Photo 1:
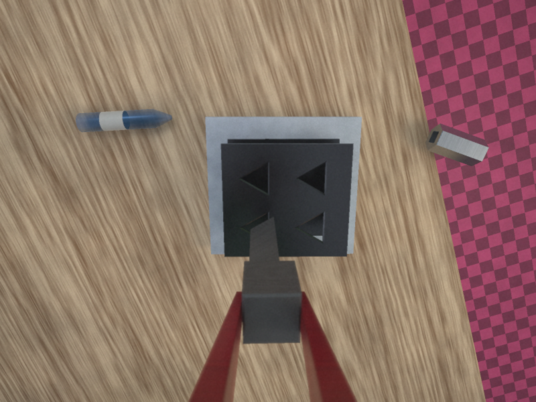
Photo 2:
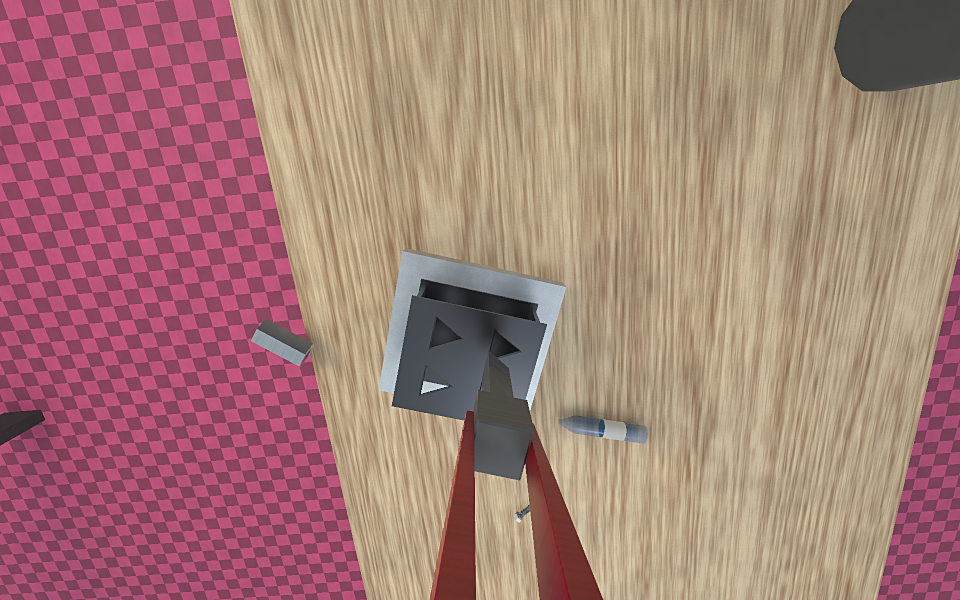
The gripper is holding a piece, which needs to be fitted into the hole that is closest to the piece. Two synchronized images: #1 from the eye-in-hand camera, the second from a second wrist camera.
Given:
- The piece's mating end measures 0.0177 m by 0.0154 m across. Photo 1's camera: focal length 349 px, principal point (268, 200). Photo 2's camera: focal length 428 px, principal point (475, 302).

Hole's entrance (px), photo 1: (259, 227)
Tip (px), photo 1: (265, 229)
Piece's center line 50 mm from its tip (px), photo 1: (268, 265)
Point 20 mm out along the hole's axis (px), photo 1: (258, 237)
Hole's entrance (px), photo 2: (501, 347)
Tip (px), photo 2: (493, 364)
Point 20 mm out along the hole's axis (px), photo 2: (502, 360)
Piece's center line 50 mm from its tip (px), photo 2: (495, 400)
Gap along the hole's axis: 18 mm
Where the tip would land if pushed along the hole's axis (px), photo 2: (492, 353)
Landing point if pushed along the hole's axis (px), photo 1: (265, 220)
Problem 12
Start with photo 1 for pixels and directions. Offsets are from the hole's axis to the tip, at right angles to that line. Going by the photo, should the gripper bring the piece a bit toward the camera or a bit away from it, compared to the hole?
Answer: A bit away from the camera, 5 mm.
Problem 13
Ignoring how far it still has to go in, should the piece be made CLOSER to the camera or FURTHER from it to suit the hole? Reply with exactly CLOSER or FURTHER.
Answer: FURTHER
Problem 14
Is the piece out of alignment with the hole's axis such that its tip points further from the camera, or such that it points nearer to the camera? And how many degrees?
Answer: Nearer, 4 deg
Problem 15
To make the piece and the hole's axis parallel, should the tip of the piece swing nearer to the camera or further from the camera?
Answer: Further
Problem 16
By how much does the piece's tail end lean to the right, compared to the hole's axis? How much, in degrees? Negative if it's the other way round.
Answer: 1
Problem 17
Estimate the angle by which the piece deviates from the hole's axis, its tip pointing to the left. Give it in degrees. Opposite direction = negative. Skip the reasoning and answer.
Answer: 1
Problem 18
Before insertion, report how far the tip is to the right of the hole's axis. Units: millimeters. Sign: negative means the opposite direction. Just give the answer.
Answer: 5
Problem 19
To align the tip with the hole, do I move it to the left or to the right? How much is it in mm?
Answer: Left, 5 mm
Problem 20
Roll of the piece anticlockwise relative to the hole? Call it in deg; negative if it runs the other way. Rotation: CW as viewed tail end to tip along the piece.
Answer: 0
